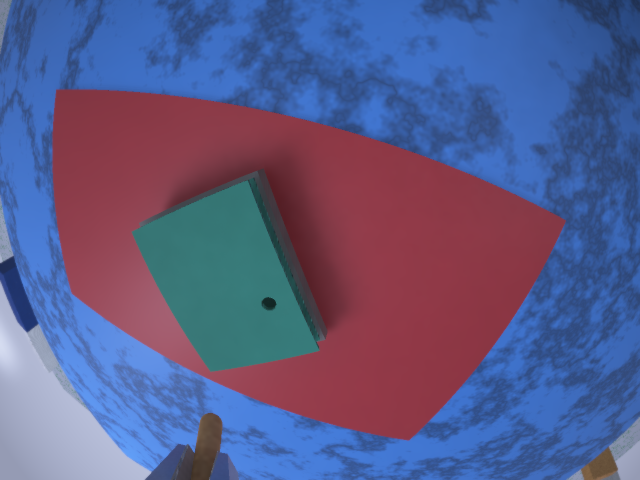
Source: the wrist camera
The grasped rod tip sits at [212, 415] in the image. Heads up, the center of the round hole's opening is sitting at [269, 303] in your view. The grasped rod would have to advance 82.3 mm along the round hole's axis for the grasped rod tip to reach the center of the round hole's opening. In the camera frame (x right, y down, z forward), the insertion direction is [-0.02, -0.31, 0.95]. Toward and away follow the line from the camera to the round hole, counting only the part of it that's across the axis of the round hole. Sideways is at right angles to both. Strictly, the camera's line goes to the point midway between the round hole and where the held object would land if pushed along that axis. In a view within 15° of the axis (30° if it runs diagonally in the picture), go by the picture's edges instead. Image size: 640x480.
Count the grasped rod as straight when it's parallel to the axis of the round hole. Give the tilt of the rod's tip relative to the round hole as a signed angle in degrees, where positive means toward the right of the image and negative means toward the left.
-9°
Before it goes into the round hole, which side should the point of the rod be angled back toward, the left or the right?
It should be angled back toward the right.
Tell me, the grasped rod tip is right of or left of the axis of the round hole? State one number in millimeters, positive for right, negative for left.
-6.9
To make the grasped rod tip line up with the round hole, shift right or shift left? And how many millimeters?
right, 6.9 mm
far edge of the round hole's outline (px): [266, 309]
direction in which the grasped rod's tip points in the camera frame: [-0.16, -0.35, 0.92]
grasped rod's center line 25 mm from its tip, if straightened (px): [191, 474]
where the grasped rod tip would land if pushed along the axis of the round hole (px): [257, 299]
